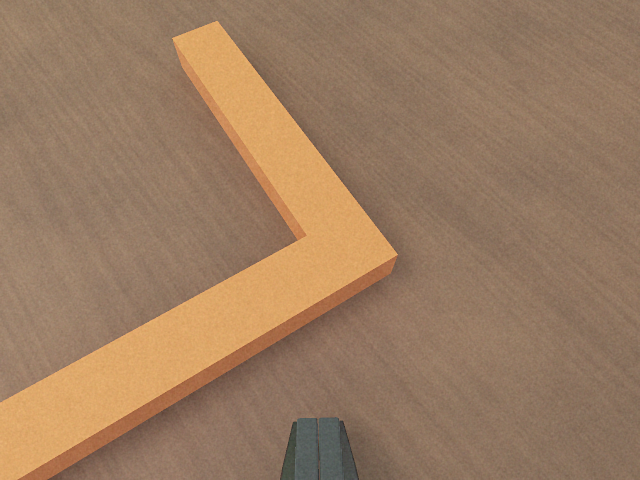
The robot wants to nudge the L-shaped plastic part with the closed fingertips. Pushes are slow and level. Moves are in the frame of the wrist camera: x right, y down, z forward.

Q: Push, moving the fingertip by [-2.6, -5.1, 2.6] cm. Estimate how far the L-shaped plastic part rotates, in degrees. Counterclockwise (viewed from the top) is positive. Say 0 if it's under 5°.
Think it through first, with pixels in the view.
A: The push goes from [318, 441] to [243, 259].
In the view, it goes mostly up.
The center of mass is at [232, 227].
The push's line passes through the center of mass.
Pushing up, through the center of mass, slides it with almost no turn.
Answer: 0
